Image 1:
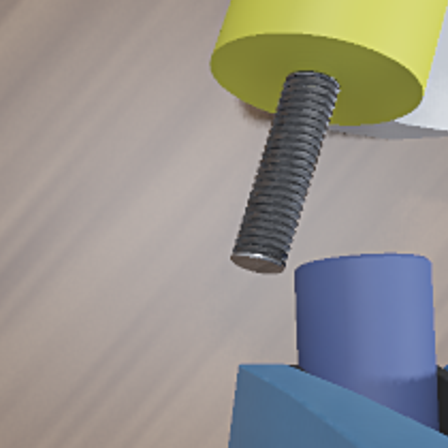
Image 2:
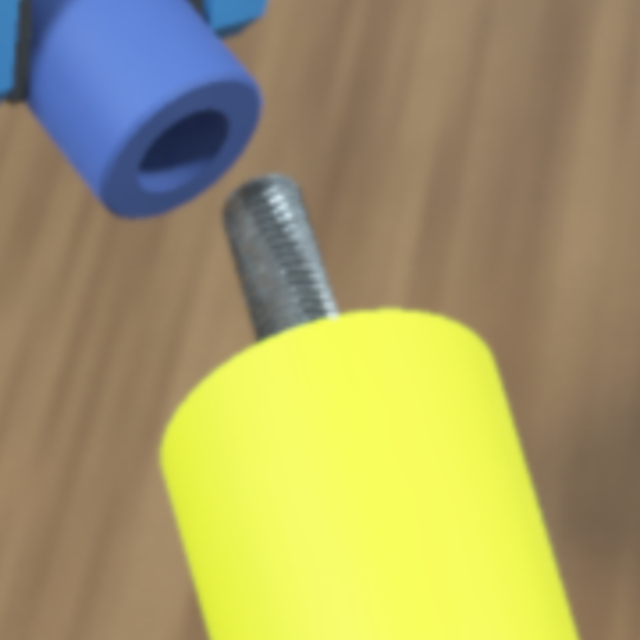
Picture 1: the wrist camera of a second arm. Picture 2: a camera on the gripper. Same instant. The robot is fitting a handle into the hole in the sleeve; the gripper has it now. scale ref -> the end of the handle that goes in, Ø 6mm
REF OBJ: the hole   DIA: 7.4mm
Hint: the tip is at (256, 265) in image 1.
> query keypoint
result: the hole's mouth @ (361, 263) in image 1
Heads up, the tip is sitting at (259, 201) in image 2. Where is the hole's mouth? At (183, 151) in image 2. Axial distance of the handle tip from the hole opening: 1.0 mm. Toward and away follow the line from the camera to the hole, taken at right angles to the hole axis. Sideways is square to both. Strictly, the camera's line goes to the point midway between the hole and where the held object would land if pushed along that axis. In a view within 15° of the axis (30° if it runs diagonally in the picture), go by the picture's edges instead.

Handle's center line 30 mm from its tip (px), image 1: (332, 19)
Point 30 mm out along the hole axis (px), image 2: (413, 435)
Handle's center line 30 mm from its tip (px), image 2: (349, 508)
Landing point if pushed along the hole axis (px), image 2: (252, 193)
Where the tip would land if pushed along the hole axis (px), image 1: (257, 274)
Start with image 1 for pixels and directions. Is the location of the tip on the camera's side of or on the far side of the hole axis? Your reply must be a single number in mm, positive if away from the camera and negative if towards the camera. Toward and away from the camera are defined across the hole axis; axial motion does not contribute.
2.8
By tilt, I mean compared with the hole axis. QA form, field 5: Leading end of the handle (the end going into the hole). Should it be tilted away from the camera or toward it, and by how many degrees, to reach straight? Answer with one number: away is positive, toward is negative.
9.4°
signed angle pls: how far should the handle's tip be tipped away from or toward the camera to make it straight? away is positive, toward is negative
+9.4°
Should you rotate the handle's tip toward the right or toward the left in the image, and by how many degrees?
Toward the right, 16.8°
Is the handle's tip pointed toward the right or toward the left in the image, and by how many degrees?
Toward the left, 16.8°
